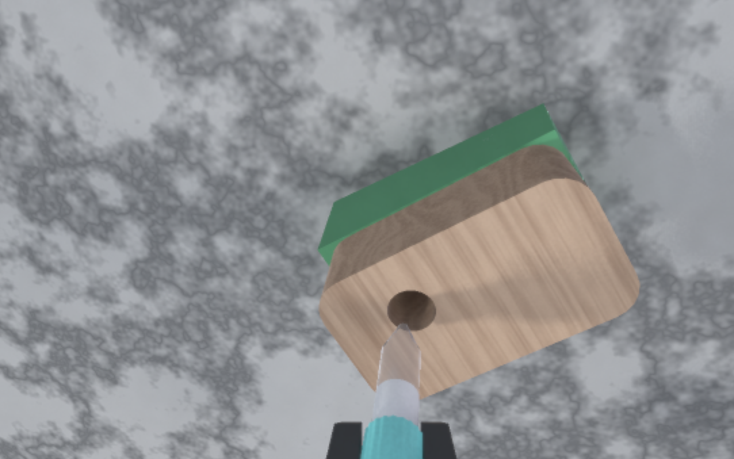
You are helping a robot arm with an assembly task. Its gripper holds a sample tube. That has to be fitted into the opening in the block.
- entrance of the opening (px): x=411, y=311
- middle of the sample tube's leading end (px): x=403, y=326
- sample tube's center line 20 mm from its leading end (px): x=398, y=386
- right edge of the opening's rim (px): x=435, y=312
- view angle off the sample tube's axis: 42.8°
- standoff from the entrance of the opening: 4.7 mm
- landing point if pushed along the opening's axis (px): x=403, y=315
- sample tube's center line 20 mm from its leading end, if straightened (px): x=401, y=385
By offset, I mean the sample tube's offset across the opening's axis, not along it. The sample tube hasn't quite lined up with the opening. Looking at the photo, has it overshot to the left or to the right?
It has overshot to the left.
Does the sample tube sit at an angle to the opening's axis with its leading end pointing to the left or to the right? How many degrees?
right, 2.1°
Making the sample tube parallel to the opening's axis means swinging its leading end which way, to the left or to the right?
left
